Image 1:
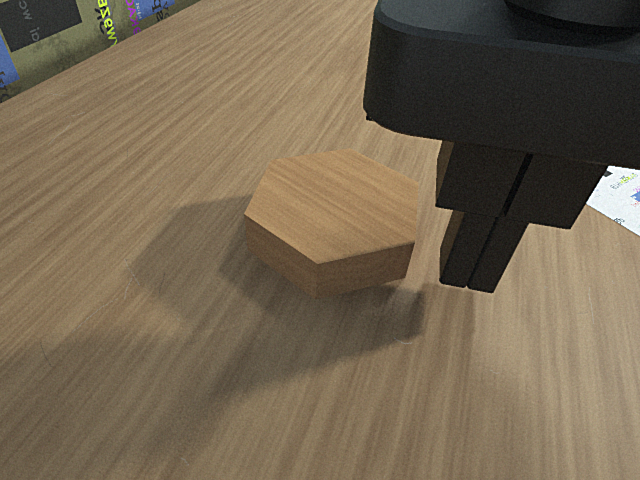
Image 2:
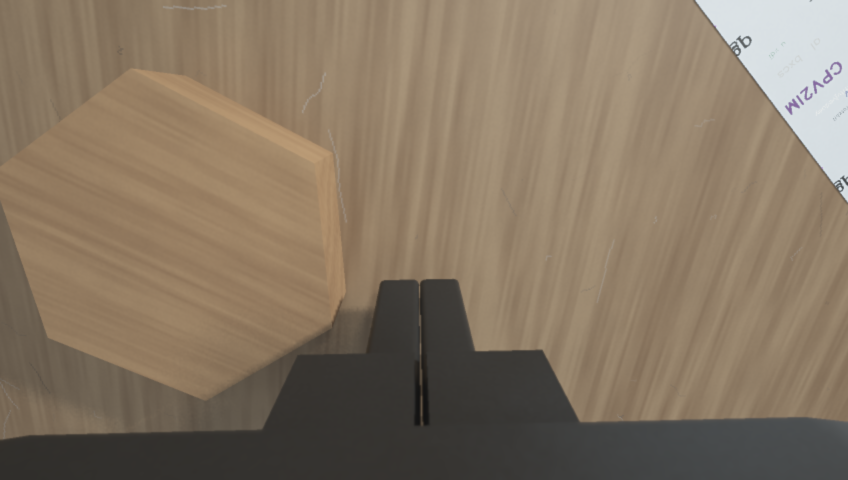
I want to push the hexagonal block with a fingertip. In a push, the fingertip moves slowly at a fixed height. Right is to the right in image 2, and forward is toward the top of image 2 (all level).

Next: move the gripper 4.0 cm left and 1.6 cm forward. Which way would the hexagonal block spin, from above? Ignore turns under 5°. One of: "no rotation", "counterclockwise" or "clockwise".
no rotation
